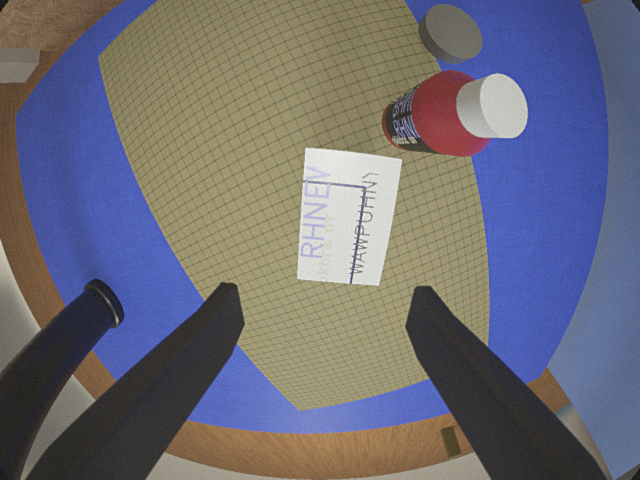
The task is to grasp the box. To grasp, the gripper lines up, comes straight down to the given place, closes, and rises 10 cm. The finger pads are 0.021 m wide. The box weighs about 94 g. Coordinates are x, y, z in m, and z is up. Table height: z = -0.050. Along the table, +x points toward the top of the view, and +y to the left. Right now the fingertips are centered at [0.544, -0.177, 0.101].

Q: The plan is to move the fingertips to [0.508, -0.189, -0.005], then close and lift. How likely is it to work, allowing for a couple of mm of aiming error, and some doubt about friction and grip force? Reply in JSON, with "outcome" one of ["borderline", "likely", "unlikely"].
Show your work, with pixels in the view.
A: Open fingertips: [300, 263] and [379, 264]
Their height above the table: 0.045 m
Way in: clear.
The fingers overlap it by 0.048 m from their tips.
They only catch its edge, so the first finger pushes it aside.
Answer: {"outcome": "unlikely"}
